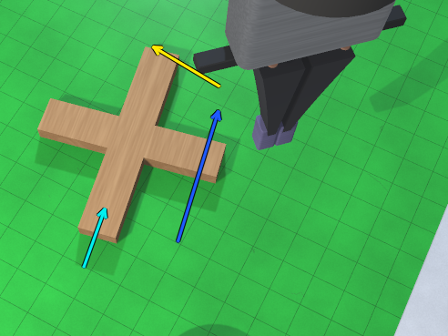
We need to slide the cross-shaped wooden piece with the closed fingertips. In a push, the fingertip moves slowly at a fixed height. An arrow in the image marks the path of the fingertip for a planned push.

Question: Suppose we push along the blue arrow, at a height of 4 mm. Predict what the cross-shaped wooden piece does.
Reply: It slides, and turns counterclockwise by about 40° (seen from above).
